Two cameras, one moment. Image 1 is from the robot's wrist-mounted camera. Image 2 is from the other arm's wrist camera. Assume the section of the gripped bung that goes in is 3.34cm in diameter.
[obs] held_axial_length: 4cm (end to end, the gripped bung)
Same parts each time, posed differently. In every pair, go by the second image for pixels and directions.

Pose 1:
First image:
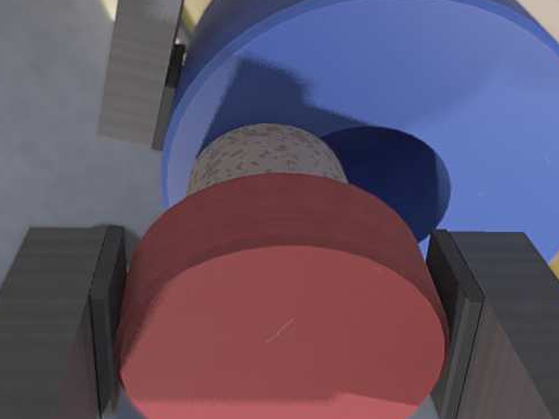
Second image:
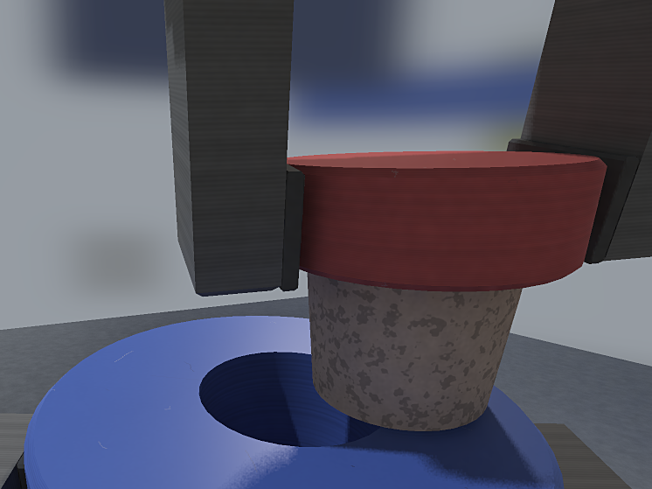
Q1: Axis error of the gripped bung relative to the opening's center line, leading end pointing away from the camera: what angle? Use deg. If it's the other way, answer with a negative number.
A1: 2
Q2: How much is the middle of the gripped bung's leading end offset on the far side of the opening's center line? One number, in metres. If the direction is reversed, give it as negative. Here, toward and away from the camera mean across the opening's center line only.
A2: 0.0070
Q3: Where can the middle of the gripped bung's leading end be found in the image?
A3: [395, 383]
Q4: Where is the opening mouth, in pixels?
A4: [292, 390]

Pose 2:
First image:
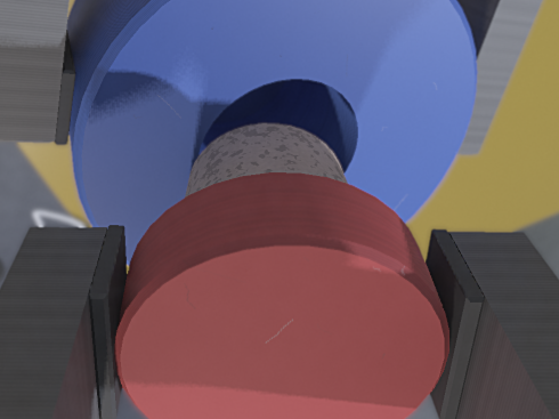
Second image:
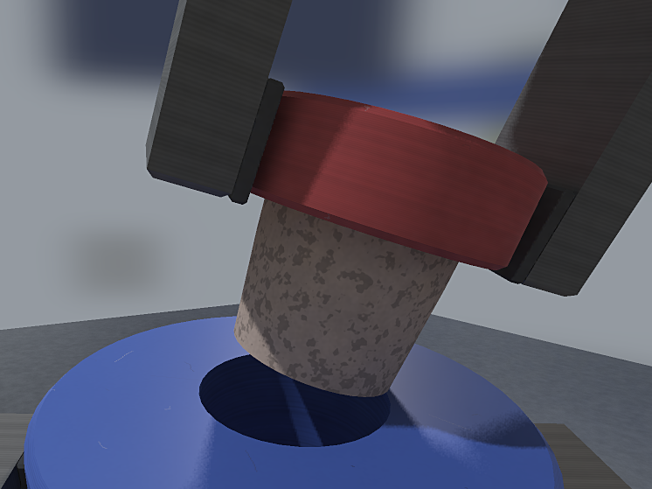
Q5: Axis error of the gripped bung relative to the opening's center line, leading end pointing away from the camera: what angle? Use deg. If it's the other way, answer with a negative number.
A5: -5
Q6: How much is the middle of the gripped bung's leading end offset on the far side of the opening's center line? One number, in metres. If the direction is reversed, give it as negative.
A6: 0.0055
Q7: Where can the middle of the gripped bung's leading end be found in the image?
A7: [311, 353]
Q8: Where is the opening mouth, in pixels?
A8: [292, 390]

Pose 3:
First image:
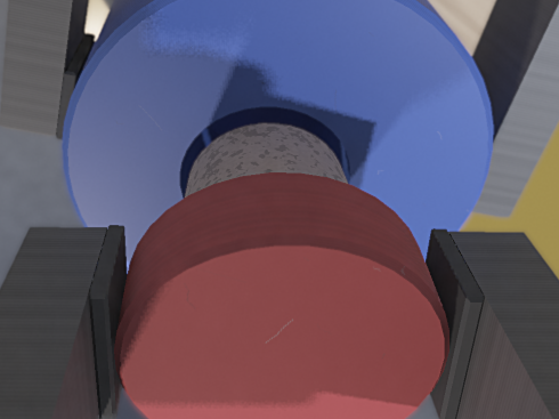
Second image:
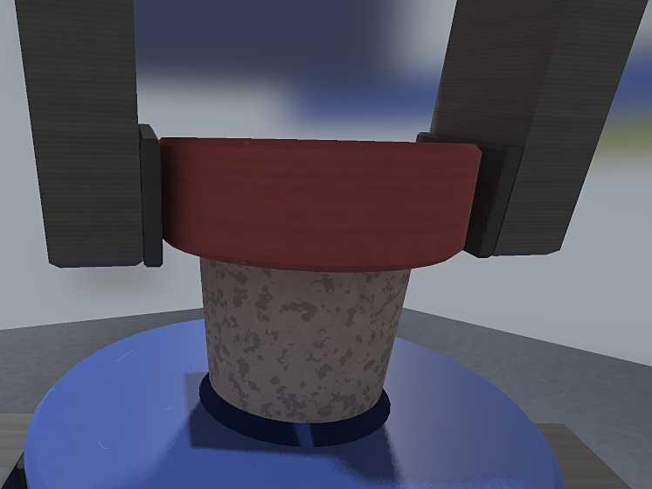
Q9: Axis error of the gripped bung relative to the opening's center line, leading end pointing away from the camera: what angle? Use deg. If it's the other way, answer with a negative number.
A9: 0
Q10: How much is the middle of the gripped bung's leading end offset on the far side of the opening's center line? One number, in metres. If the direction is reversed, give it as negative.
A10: 0.0000
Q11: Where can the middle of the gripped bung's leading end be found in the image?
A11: [293, 376]
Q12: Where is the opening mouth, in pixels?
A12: [292, 390]

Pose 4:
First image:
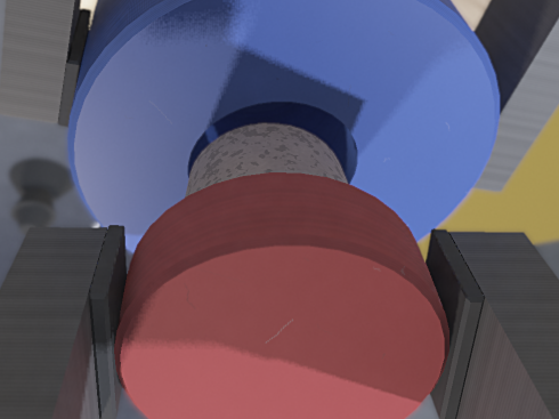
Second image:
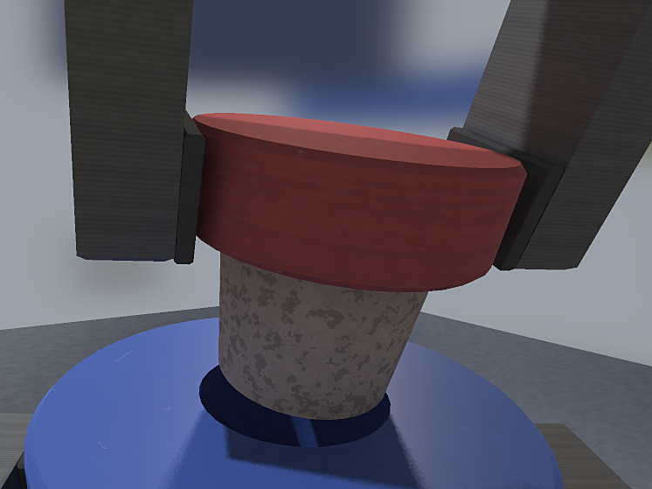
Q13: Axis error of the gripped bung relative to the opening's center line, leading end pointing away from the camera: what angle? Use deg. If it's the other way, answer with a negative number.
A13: 6
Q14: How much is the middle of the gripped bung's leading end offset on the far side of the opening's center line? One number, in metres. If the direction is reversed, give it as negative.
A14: 0.0020
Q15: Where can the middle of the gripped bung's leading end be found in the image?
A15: [301, 364]
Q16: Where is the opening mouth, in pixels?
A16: [292, 390]

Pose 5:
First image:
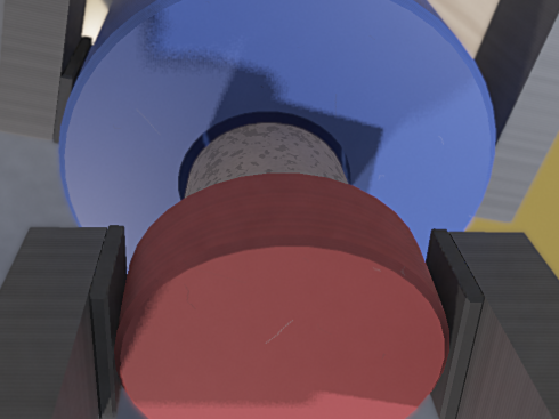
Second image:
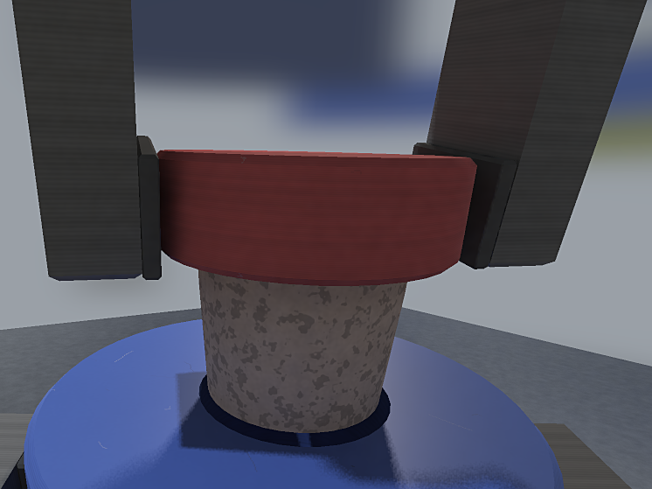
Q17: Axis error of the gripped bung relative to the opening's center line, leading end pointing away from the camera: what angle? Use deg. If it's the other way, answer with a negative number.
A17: 0
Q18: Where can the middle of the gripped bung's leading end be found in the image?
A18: [291, 384]
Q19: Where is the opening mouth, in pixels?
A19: [292, 390]

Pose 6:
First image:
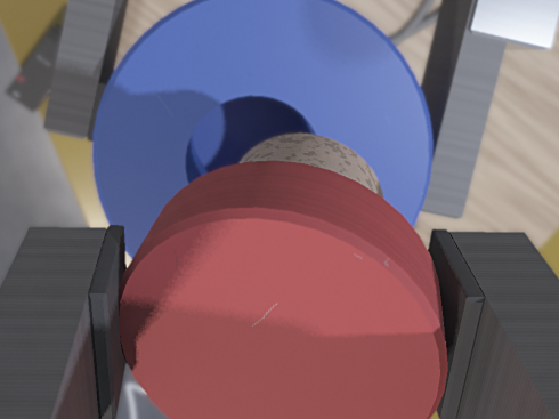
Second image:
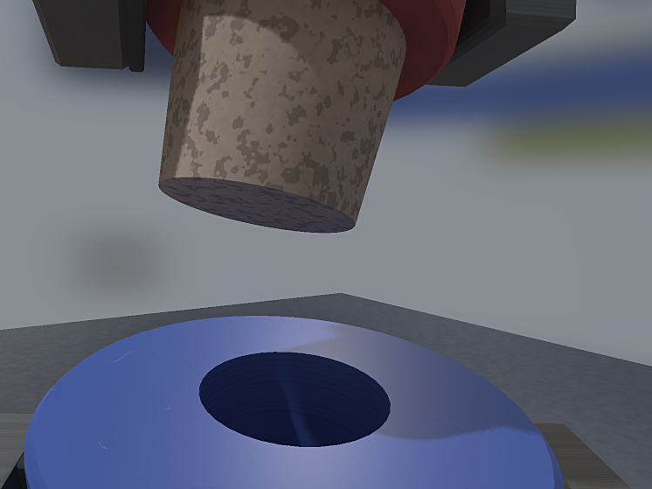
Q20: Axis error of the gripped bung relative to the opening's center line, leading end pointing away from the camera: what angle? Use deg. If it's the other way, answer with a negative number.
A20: -19
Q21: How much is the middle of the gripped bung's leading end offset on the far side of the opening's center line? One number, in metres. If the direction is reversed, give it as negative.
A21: -0.0029
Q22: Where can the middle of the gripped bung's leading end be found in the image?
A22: [255, 208]
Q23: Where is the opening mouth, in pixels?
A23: [292, 390]
